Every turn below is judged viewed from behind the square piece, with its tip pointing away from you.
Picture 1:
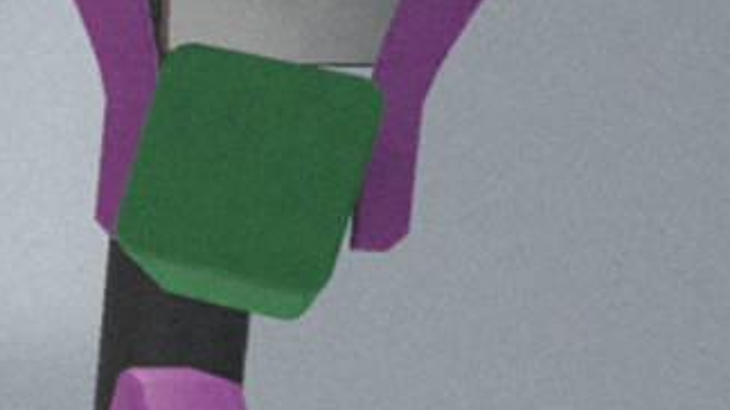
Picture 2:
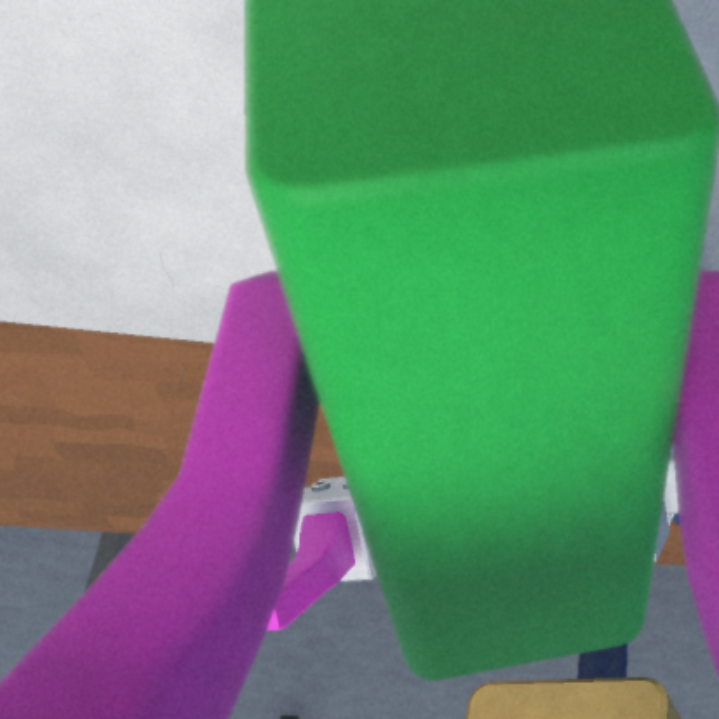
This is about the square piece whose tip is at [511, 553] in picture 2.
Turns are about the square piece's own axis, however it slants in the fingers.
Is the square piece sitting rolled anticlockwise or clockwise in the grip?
Anticlockwise
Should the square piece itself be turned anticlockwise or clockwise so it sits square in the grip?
Clockwise
